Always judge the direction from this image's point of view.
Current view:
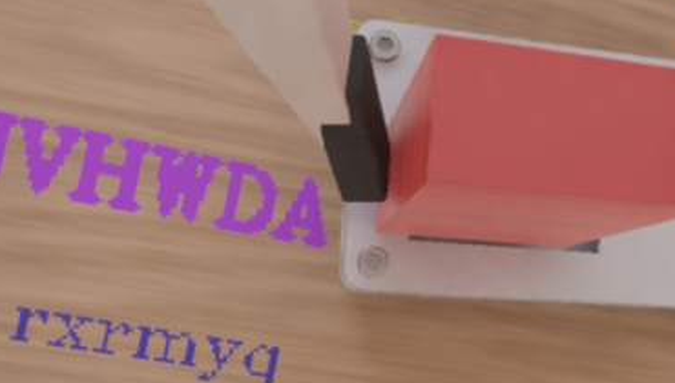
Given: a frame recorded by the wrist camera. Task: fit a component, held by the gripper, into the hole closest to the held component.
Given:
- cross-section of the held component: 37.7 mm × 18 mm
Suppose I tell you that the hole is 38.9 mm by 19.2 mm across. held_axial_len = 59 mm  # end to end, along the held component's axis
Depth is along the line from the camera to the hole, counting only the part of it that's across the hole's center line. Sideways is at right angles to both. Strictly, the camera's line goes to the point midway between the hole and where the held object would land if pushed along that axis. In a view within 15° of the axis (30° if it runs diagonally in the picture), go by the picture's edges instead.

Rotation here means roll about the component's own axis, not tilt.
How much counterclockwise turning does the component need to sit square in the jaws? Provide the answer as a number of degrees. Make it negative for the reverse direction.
+2.6

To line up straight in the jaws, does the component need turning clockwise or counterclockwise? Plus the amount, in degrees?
Counterclockwise, 2.6°
